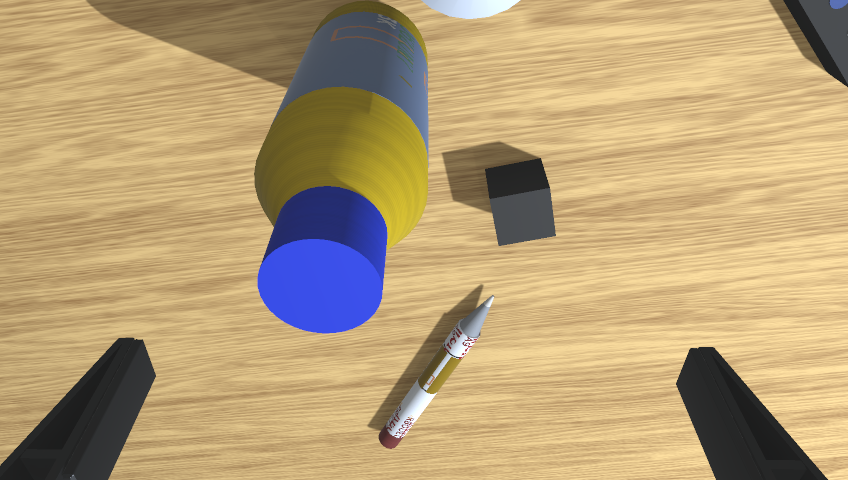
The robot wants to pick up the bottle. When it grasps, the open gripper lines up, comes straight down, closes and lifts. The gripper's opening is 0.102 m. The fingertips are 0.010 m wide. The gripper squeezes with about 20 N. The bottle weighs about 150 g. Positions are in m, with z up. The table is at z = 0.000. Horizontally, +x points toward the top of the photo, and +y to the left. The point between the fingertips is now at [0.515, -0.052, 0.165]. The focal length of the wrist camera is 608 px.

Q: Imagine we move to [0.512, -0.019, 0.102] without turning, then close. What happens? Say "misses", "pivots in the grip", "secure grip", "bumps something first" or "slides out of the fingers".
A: secure grip

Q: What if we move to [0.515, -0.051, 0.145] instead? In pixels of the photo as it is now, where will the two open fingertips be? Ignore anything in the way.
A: [179, 288] and [647, 296]

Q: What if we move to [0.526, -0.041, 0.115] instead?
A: [168, 173] and [580, 180]

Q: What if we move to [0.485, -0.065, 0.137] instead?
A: [273, 356] and [668, 362]

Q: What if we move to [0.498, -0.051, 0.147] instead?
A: [197, 348] and [634, 355]
